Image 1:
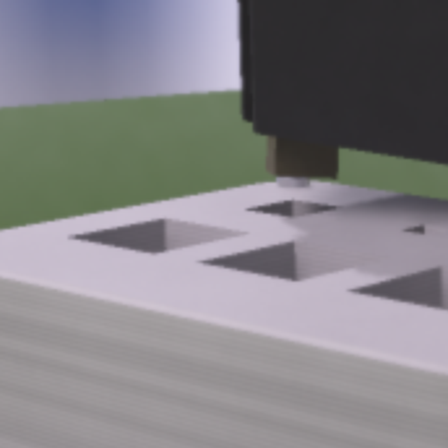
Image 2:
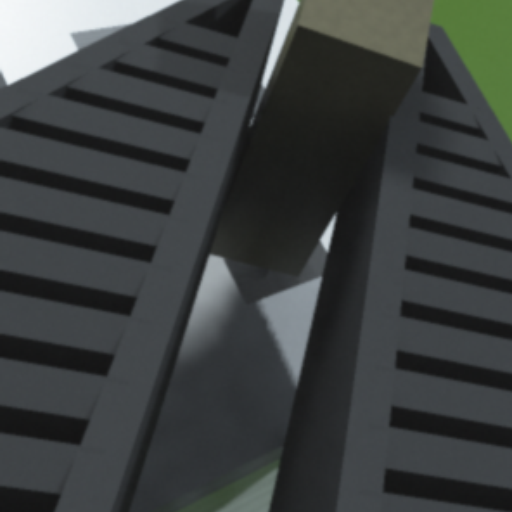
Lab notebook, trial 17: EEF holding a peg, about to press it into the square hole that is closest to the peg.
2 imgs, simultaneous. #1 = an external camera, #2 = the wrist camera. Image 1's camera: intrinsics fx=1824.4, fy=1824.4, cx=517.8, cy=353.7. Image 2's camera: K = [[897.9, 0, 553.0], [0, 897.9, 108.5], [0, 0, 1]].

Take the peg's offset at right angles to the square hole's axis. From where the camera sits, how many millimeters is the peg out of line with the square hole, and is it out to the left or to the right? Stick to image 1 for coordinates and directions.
1 mm, to the right
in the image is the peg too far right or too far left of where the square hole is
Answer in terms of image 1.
too far right
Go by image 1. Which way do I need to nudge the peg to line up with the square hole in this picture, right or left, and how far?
Left, 1 mm
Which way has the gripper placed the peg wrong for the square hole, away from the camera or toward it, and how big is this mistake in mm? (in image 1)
Toward the camera, 1 mm.
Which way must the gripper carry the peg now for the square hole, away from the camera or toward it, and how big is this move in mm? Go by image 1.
Away from the camera, 1 mm.
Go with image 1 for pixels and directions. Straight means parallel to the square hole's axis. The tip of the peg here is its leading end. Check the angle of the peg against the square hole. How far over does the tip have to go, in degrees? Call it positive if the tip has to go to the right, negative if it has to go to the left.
+4°
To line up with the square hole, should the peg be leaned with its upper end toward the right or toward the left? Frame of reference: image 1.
Its upper end should be leaned toward the left.
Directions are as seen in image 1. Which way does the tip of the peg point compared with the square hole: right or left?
Left
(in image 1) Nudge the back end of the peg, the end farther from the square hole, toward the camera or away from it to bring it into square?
Toward the camera
